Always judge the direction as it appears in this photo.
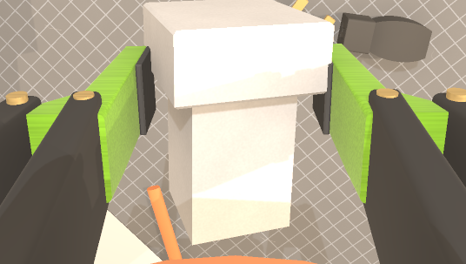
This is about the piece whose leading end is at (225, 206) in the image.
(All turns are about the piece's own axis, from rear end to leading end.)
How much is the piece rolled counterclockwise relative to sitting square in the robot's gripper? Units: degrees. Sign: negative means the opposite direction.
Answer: 20
